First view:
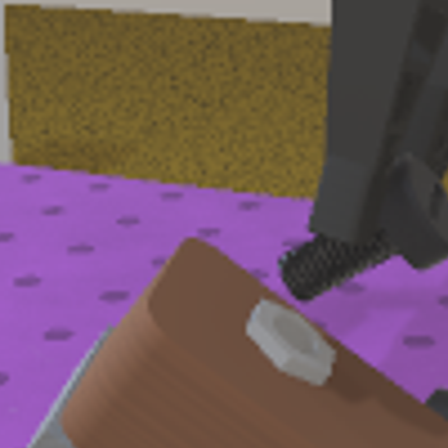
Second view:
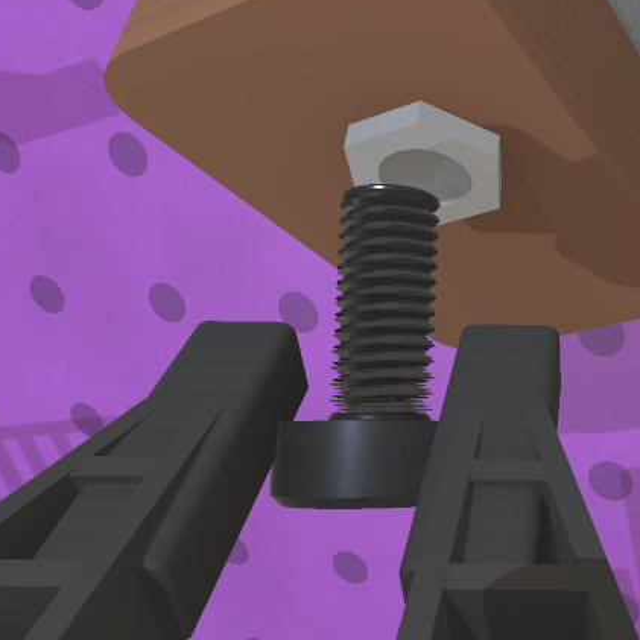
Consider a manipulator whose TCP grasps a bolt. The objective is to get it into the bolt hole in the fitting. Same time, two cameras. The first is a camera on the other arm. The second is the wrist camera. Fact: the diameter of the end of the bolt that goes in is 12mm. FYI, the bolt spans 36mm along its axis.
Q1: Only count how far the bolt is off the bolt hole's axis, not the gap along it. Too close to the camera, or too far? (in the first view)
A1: Too far.
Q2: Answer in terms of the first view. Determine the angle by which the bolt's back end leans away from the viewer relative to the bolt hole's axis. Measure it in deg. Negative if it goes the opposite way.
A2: -5
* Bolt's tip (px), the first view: [293, 279]
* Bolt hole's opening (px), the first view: [296, 335]
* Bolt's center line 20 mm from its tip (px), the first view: [370, 237]
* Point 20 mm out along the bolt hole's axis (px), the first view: [353, 268]
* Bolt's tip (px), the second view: [391, 197]
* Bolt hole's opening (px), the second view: [425, 179]
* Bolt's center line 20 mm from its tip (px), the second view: [383, 360]
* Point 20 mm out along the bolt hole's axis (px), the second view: [404, 306]
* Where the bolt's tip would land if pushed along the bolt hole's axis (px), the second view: [402, 139]
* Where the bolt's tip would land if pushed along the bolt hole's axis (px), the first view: [268, 309]
